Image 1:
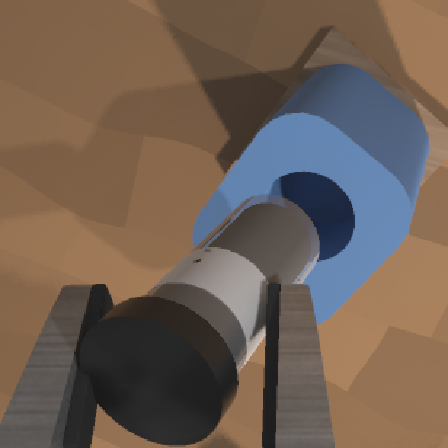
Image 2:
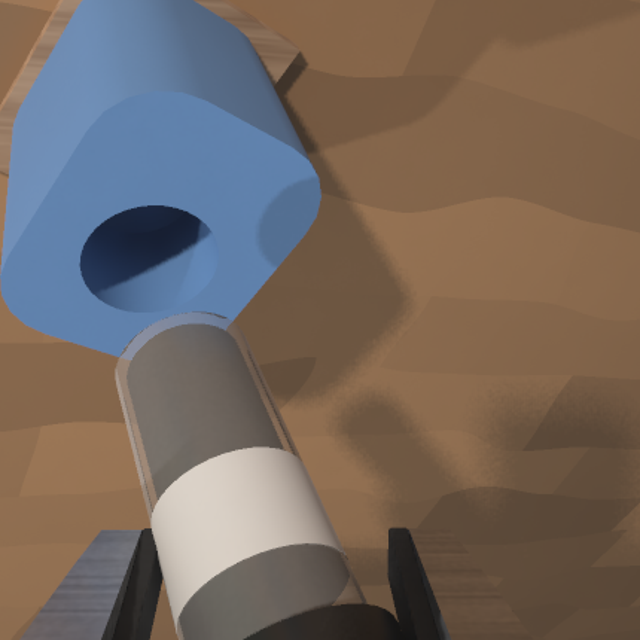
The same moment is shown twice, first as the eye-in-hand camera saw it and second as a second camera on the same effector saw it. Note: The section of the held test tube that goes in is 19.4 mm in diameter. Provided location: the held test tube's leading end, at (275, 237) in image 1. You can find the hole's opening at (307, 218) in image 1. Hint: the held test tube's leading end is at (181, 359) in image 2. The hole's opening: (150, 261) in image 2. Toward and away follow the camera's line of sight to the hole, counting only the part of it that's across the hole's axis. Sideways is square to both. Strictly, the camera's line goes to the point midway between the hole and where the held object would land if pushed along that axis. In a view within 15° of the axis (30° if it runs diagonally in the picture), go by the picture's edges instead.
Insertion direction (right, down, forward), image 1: [0.20, -0.51, 0.84]

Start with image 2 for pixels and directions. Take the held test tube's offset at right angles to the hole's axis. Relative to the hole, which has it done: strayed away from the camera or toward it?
away

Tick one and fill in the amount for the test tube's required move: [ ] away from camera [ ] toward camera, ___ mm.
Toward camera, 3.5 mm

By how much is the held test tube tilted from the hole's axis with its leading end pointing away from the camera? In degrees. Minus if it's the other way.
+1
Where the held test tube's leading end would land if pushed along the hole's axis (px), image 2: (166, 276)
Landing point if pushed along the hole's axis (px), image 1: (297, 202)

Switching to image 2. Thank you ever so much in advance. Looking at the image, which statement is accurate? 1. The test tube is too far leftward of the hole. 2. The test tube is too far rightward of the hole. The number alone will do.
2

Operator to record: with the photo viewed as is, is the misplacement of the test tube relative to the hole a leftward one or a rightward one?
Rightward
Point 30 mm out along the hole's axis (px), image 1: (272, 280)

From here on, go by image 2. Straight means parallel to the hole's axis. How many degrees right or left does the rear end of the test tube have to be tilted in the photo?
7° left.

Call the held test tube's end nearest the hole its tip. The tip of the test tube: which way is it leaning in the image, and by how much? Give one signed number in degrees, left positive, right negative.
7°
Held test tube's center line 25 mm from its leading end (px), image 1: (223, 298)
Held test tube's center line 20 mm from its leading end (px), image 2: (220, 470)
